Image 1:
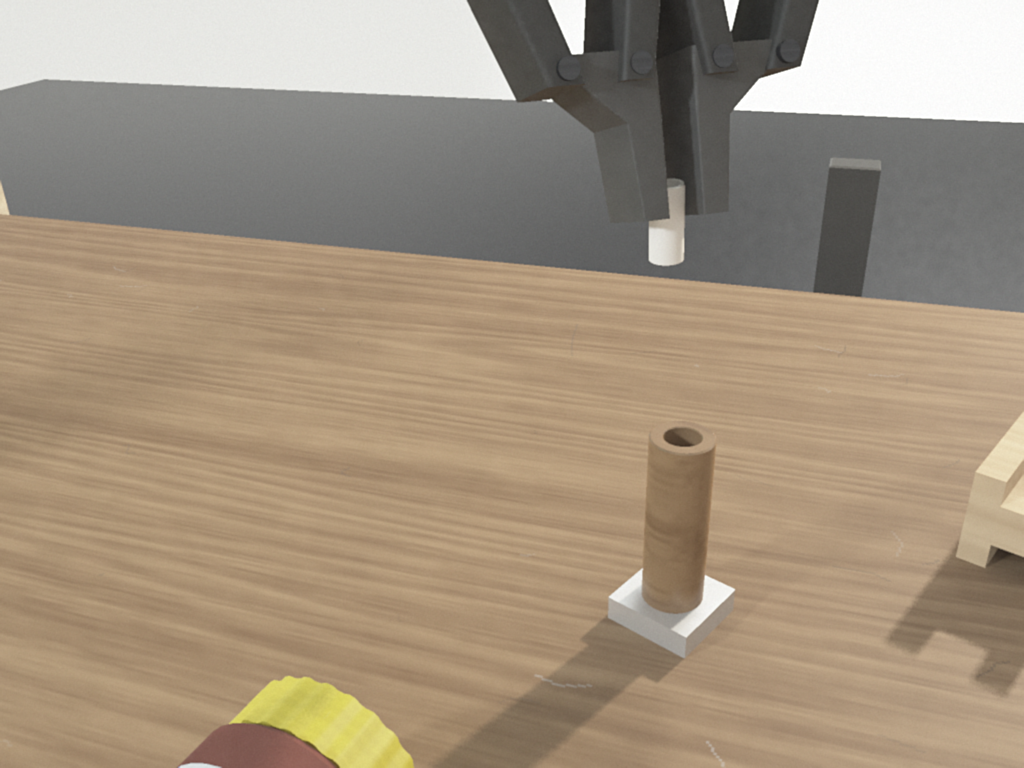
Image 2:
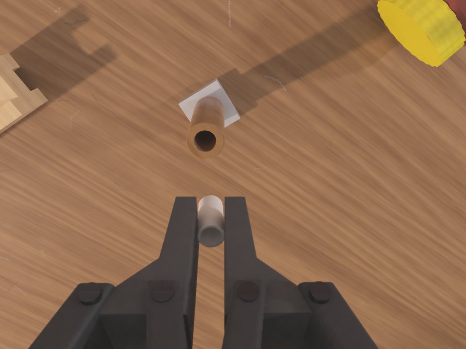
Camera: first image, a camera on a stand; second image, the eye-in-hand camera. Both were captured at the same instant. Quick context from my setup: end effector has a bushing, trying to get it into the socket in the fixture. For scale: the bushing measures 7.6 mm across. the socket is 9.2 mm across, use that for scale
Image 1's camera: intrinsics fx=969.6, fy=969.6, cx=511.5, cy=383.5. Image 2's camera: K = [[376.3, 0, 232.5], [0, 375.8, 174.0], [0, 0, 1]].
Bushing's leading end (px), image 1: (666, 259)
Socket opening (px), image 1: (682, 436)
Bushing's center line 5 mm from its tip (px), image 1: (666, 237)
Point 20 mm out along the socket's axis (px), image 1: (687, 360)
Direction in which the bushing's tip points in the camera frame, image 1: [0.06, 0.88, 0.47]
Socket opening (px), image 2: (205, 141)
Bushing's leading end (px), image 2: (210, 205)
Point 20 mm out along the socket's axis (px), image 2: (202, 159)
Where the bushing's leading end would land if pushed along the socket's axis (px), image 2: (214, 156)
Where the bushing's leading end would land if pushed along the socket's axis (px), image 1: (657, 426)

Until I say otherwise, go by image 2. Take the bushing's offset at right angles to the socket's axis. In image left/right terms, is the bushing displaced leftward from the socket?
No

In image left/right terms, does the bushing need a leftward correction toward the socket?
Yes

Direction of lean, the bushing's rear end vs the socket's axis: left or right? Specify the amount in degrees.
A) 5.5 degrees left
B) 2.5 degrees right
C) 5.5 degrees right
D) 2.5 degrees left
B

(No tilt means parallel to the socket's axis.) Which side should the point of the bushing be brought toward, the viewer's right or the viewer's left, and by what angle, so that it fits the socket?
The viewer's right, 2.5°

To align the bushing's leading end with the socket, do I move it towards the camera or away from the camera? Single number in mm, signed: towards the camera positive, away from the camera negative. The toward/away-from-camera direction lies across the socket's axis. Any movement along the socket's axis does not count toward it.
6

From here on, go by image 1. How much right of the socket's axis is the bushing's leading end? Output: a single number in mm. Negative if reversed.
-6

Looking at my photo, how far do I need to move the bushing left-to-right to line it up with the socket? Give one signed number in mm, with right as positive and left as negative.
+6 mm

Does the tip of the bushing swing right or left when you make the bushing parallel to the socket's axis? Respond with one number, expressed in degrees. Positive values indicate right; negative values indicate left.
-2.2
